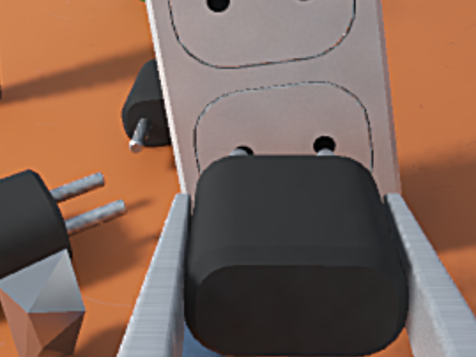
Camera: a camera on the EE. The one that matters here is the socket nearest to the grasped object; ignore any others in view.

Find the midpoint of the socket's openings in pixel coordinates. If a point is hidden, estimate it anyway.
(283, 151)
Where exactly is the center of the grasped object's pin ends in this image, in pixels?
(281, 157)
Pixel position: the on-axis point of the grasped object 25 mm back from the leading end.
(287, 217)
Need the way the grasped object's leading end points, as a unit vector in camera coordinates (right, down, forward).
[0.01, -0.24, 0.97]
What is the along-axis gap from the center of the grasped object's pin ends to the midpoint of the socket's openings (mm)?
9.8
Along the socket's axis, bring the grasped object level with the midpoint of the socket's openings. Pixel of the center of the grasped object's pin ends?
(280, 136)
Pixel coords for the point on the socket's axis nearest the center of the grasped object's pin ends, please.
(285, 172)
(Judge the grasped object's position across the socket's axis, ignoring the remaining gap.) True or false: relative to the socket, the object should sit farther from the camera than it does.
True
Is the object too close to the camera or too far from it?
Too close
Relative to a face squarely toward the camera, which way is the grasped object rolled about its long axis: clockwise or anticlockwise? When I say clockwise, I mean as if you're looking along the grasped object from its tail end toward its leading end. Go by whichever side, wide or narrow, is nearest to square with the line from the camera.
Clockwise
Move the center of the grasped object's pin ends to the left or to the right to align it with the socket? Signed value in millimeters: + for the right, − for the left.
+0.5
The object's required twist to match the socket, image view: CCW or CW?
CCW
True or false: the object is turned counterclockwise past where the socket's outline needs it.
False
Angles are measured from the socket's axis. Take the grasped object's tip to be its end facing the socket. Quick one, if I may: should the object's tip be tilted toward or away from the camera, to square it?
Toward
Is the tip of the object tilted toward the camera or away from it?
away
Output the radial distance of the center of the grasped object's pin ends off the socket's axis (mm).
3.8
